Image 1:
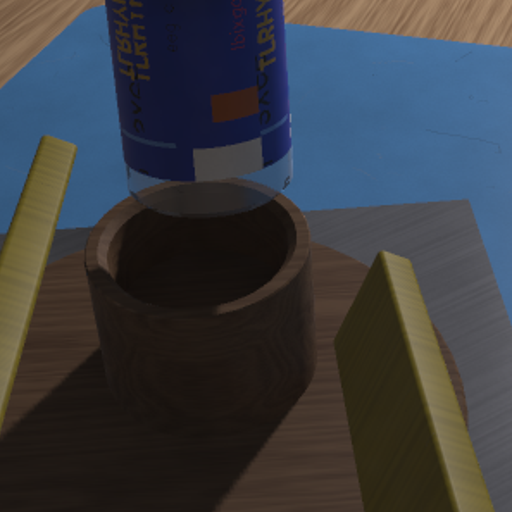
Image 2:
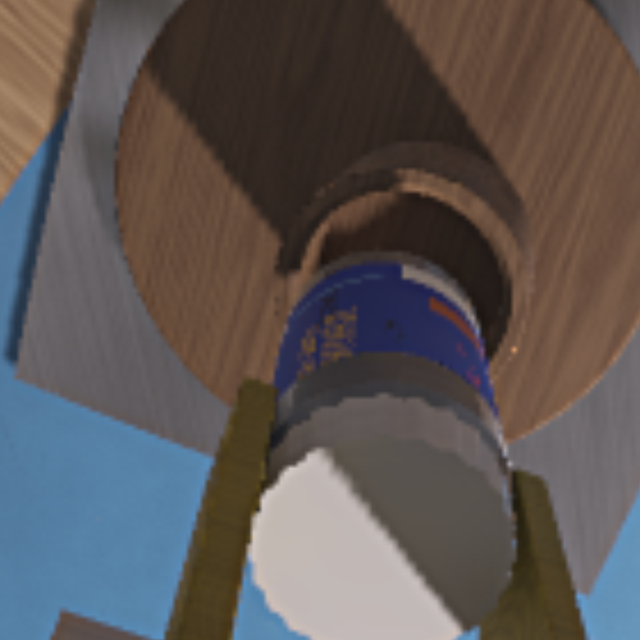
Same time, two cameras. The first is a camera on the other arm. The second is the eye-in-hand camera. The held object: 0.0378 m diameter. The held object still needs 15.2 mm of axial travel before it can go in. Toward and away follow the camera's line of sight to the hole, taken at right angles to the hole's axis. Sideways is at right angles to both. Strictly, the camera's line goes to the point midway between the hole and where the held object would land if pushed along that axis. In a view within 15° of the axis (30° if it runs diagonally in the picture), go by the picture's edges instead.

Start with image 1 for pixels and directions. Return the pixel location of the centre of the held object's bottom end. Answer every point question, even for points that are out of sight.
(210, 184)
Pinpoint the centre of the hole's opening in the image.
(196, 240)
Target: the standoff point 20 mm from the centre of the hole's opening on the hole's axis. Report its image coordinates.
(187, 170)
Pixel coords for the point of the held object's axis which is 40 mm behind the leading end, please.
(195, 15)
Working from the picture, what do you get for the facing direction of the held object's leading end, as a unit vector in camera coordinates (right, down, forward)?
[0.08, 0.94, 0.34]
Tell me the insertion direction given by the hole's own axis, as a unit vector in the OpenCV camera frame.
[0.09, 0.85, 0.52]
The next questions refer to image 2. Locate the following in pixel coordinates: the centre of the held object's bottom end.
(381, 339)
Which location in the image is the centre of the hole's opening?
(398, 295)
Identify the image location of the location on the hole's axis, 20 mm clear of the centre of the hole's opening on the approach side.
(381, 324)
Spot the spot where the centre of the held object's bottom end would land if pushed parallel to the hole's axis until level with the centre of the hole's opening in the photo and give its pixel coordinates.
(394, 316)
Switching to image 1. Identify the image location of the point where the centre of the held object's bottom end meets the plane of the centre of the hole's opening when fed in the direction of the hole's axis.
(216, 237)
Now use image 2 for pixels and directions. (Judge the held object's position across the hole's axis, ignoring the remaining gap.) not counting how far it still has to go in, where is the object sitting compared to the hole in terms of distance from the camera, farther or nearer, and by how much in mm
farther, 5 mm
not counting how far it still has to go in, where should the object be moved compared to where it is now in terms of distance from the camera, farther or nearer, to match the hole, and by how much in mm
nearer, 5 mm
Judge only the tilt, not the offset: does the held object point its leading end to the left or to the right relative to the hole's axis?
left
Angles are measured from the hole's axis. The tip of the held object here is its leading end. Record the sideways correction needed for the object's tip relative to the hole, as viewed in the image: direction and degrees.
Right, 11°
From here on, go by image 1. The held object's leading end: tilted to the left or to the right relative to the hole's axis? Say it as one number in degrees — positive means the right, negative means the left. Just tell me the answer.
-1
